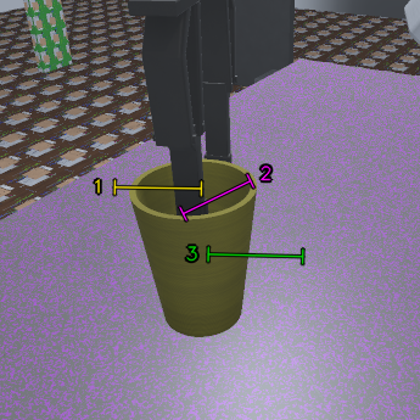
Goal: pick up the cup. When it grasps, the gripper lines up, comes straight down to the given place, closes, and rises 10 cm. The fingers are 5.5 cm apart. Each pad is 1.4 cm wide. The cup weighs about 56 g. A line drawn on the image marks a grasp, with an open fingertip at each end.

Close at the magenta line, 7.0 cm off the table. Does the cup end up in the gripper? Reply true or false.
true
